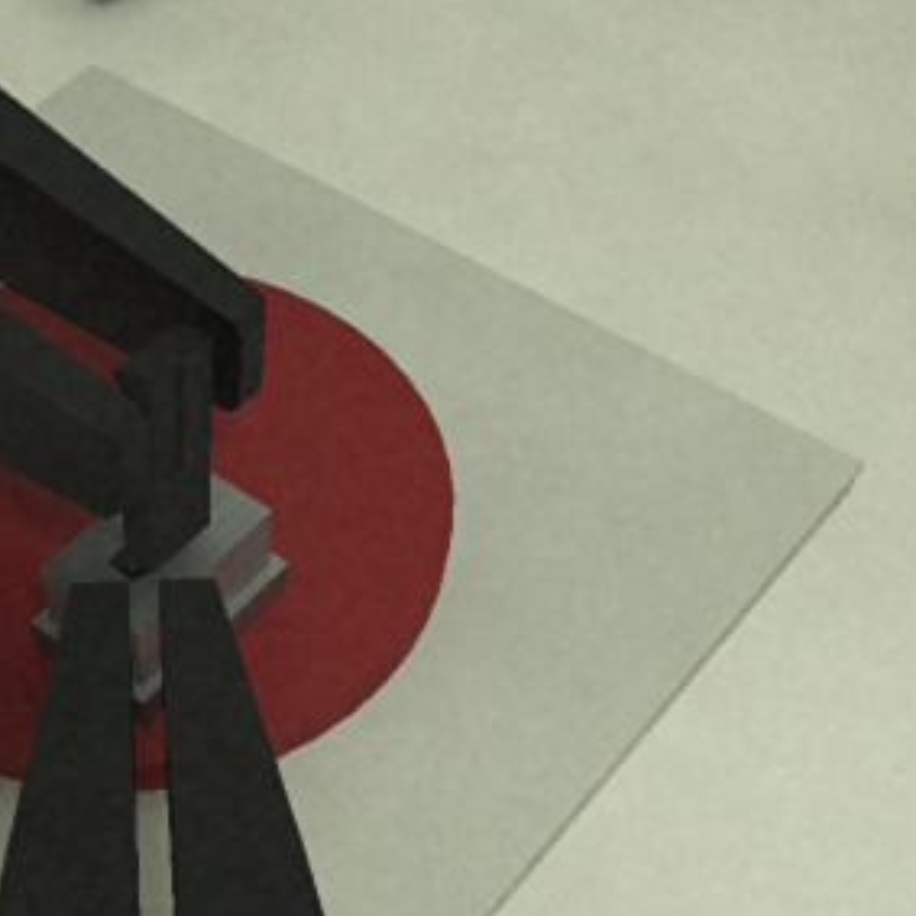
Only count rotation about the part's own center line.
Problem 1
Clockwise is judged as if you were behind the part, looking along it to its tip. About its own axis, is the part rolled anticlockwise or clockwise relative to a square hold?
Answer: Anticlockwise
